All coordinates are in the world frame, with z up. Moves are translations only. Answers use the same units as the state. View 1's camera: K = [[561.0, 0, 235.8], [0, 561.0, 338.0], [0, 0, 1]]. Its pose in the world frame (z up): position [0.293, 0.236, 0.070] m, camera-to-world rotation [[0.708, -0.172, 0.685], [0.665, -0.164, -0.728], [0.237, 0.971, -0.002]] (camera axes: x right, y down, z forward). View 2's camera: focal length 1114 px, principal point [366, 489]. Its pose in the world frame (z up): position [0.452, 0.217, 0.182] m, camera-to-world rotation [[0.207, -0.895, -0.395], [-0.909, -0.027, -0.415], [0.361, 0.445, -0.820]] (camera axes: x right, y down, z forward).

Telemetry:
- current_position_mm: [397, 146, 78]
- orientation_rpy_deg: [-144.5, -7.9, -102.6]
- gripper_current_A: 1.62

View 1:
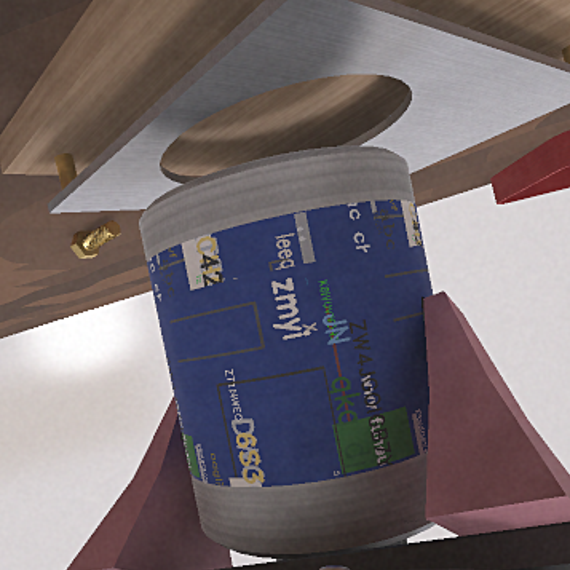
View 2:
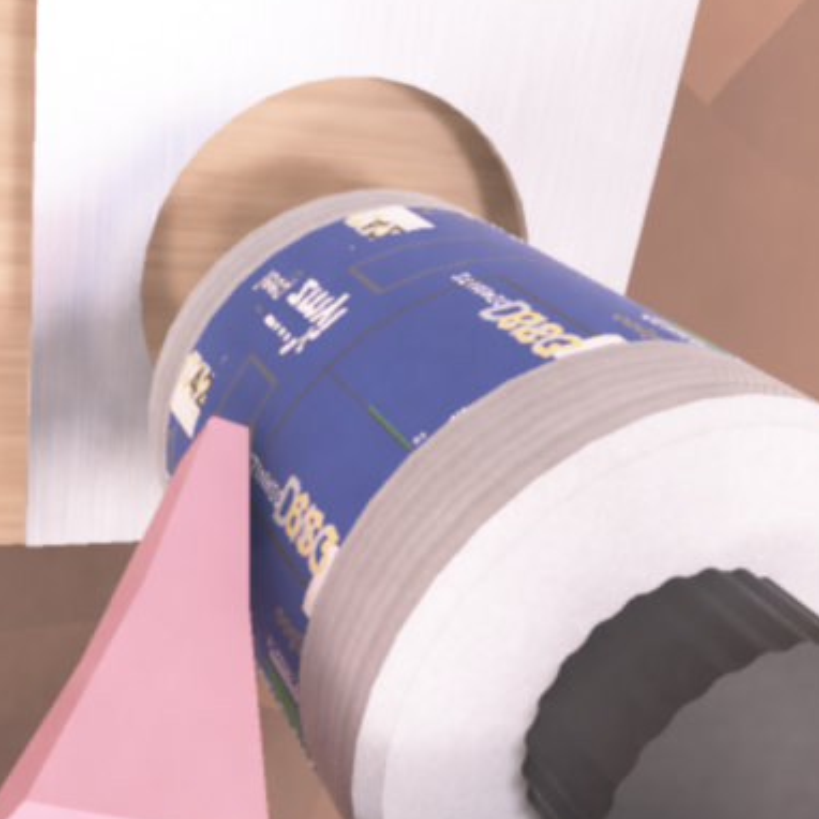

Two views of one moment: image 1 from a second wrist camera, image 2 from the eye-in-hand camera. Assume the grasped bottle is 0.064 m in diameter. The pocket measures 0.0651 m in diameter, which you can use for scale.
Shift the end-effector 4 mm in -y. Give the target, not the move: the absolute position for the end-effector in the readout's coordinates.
[397, 142, 78]
